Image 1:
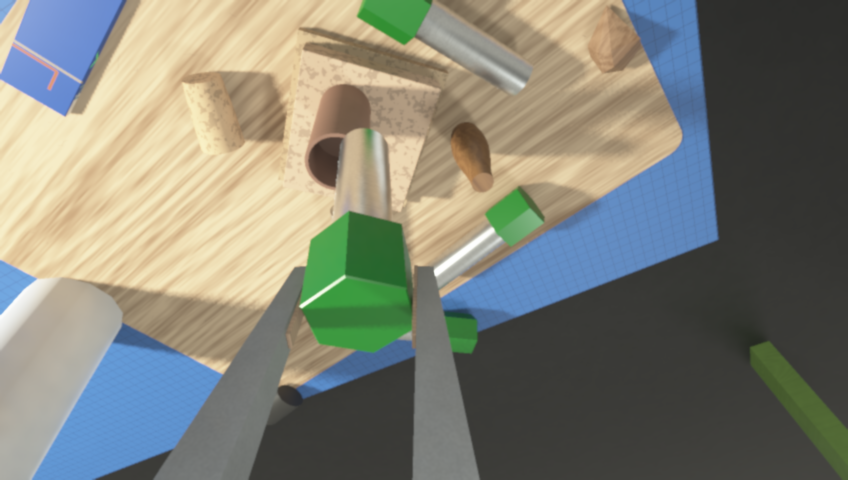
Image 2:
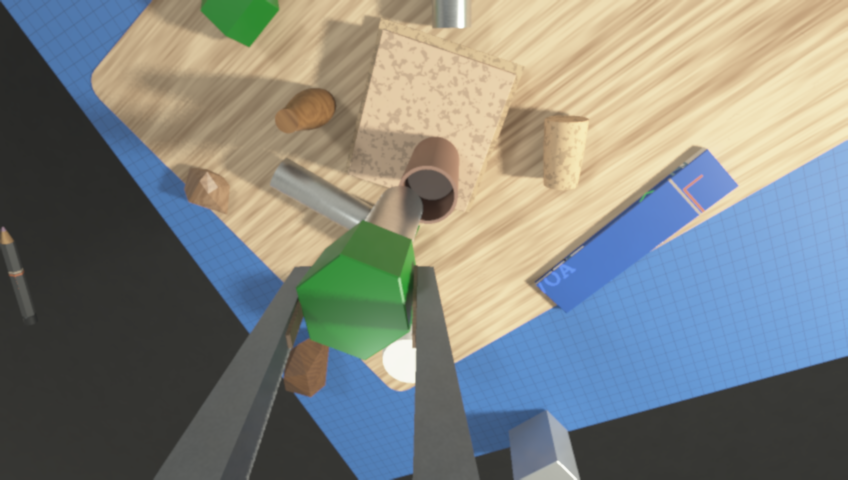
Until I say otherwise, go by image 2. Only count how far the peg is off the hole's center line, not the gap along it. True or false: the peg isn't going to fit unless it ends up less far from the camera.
True

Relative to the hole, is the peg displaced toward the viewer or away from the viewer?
Away from the viewer

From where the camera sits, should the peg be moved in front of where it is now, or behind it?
in front

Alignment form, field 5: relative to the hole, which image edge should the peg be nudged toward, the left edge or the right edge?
Right edge

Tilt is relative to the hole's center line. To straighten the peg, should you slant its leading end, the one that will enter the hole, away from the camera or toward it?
toward

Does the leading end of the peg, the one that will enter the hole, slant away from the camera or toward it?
away

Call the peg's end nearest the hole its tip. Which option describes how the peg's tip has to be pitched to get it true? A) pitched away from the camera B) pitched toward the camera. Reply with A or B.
B
